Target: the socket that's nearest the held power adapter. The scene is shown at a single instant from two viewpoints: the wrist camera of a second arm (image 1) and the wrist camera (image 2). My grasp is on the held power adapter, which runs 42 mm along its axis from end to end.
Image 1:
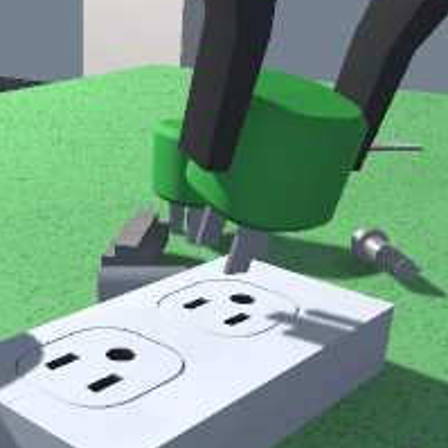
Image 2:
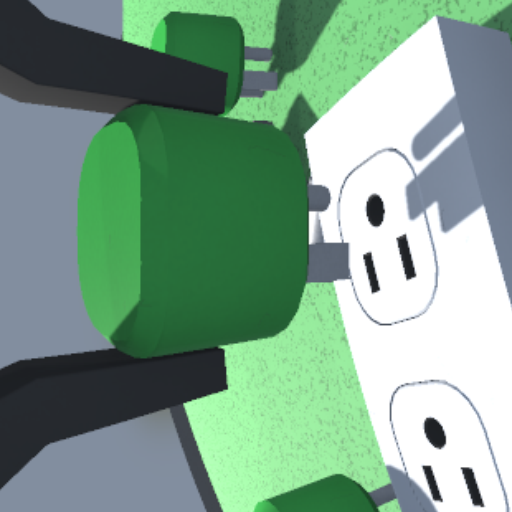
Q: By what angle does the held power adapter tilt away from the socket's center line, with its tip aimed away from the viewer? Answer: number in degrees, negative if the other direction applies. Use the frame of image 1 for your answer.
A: +7.6

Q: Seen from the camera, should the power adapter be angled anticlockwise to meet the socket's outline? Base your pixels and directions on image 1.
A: Yes

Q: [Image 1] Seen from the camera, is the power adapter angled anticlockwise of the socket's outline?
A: No

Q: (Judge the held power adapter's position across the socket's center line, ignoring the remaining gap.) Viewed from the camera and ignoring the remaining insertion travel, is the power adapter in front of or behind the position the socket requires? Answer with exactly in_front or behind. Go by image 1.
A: behind

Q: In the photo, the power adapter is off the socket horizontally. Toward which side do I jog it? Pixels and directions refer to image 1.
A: The left side

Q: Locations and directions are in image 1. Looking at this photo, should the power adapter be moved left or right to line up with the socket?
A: It should be moved left.
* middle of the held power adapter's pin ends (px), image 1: (237, 257)
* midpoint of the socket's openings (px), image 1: (228, 305)
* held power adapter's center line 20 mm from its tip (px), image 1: (262, 184)
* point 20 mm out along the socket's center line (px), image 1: (235, 228)
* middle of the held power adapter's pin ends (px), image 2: (323, 231)
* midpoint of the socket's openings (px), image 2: (381, 239)
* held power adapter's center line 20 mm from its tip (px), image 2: (232, 231)
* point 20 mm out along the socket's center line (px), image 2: (288, 250)
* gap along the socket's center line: 11.7 mm
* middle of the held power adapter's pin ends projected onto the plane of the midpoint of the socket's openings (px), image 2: (376, 225)
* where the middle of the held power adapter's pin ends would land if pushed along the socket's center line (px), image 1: (233, 301)
